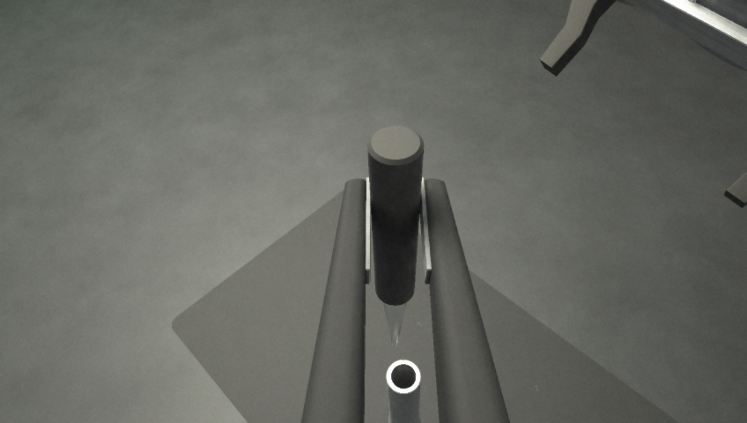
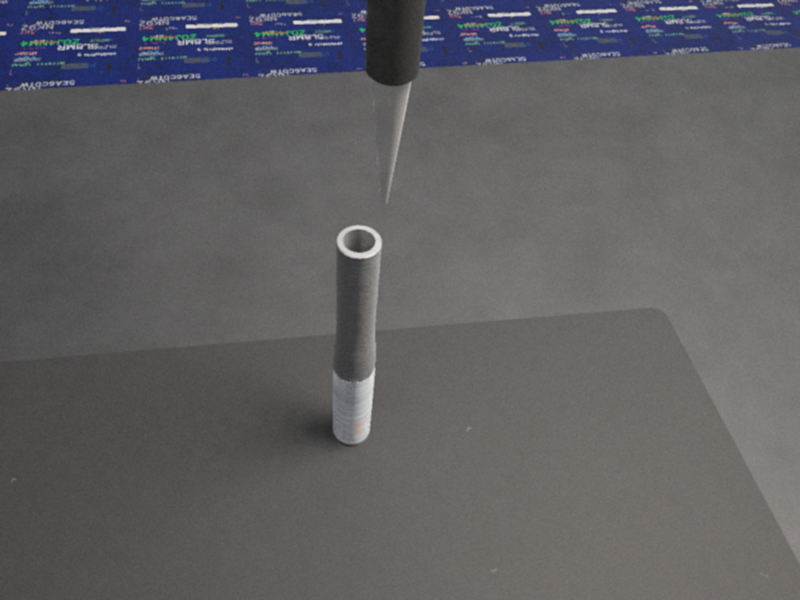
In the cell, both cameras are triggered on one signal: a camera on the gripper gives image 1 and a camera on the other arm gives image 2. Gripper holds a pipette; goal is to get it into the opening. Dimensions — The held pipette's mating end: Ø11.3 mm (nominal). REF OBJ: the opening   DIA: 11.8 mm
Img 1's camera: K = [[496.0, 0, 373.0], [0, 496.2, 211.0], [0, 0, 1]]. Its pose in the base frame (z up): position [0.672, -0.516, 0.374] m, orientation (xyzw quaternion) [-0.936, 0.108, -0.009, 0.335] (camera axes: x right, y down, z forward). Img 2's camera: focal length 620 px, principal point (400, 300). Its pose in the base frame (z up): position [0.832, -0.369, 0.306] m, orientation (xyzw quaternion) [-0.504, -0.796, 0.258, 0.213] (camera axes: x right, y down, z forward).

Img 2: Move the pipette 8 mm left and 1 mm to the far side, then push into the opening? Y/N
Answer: Yes. It's already straight, so go ahead.
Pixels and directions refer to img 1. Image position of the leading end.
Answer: (394, 343)
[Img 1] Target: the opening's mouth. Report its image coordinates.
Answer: (403, 376)
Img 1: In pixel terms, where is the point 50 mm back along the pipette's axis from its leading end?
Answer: (394, 285)
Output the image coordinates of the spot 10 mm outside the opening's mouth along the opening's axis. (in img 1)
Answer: (403, 367)
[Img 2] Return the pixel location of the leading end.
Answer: (383, 201)
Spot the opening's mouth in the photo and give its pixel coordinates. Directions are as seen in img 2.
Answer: (359, 240)
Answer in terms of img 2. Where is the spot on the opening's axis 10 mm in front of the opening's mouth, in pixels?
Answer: (360, 220)
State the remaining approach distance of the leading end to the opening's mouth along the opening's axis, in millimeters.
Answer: 20 mm
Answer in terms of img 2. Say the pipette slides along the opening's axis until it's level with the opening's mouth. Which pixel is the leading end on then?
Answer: (380, 244)
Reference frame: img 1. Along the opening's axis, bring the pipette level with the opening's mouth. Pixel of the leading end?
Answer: (395, 362)
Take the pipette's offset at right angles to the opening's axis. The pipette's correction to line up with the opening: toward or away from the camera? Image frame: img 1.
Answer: Toward
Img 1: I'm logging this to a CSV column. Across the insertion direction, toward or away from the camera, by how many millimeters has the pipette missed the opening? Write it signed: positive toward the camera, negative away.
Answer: -7
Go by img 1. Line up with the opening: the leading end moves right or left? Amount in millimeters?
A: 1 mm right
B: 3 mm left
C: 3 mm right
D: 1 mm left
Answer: C
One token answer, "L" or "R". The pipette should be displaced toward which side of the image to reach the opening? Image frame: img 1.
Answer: R
